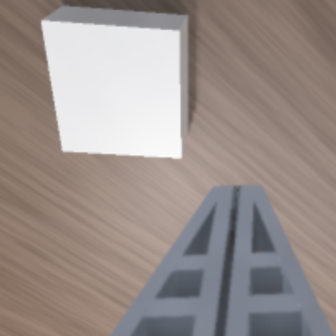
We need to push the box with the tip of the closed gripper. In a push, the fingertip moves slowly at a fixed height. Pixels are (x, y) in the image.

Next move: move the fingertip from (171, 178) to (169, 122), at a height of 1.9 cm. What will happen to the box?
It slides, and turns counterclockwise by about 15° (seen from above).
